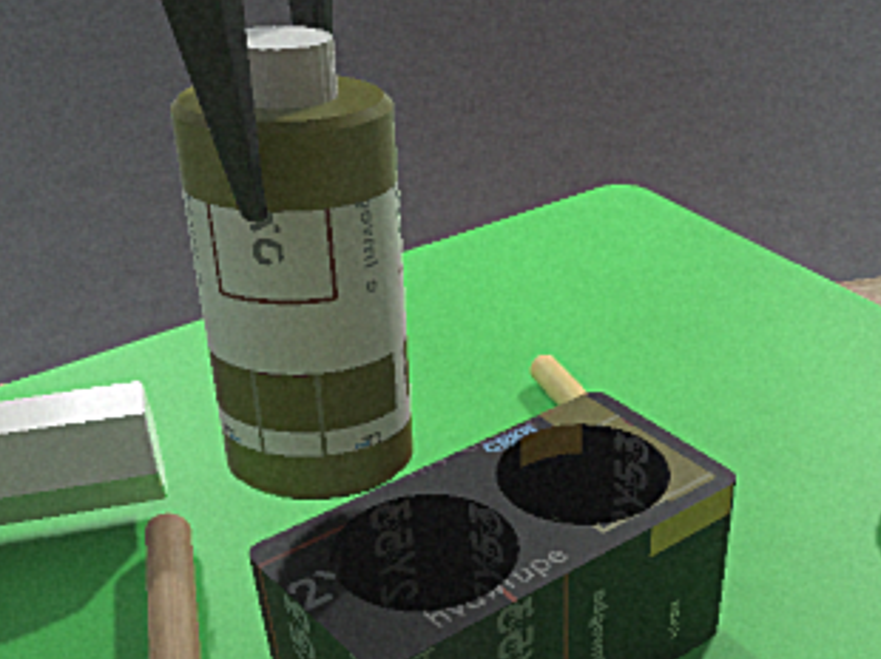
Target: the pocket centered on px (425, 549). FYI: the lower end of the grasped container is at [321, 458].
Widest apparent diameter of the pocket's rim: 189 px
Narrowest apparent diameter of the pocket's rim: 117 px
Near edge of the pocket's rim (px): [435, 610]
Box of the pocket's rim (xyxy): [330, 494, 519, 611]
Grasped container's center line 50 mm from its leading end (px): [301, 277]
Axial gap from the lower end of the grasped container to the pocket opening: 1.61 cm
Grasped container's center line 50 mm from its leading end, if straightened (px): [294, 287]
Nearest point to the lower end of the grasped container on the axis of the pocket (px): [420, 501]
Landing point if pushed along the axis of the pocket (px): [329, 506]

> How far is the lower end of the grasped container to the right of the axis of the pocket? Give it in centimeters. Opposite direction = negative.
-2.47

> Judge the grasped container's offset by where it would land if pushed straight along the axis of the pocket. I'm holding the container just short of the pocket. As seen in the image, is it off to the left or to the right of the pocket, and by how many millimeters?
To the left, 24.7 mm

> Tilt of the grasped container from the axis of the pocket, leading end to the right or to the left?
Left

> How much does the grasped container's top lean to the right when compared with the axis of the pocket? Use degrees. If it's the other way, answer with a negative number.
+2

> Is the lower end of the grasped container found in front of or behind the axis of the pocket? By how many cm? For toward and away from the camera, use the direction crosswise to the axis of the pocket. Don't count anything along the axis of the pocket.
Behind, 2.44 cm

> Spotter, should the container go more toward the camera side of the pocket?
Yes

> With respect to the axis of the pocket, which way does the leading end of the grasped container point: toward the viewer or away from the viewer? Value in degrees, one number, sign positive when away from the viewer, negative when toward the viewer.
-6

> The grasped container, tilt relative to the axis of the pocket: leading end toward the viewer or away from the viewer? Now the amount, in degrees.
Toward, 6°
